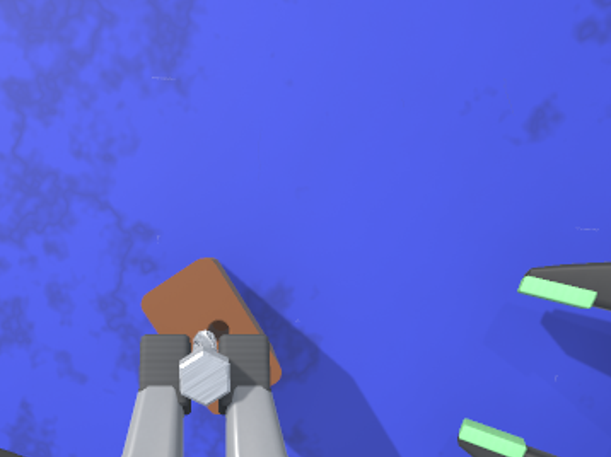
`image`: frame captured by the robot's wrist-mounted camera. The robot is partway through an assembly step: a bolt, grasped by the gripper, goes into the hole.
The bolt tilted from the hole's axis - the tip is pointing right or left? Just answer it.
Left

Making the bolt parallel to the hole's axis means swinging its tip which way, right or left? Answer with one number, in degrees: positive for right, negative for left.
3

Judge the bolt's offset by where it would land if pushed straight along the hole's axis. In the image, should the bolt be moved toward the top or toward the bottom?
Bottom

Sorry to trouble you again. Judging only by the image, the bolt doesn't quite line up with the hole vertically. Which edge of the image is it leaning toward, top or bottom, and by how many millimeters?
Top, 2 mm

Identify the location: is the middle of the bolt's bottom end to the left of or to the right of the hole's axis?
Left

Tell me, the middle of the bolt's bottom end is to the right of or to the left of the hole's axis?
Left

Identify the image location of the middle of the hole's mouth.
(218, 331)

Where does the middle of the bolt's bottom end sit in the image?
(204, 340)

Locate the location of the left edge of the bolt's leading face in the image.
(193, 340)

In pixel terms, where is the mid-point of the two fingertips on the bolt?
(204, 342)

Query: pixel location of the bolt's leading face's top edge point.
(204, 330)

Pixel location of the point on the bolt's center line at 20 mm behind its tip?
(204, 355)

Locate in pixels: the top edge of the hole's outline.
(218, 321)

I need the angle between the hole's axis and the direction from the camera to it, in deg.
9

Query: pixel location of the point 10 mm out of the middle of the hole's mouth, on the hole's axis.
(217, 336)

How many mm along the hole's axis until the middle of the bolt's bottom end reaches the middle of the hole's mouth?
Hard to tell from nearly end-on: about 26 to 43 mm. A look from the side would settle it.

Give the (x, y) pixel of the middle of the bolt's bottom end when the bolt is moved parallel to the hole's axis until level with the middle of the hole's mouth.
(210, 326)

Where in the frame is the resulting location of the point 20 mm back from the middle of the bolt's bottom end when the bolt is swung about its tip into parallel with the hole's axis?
(199, 355)
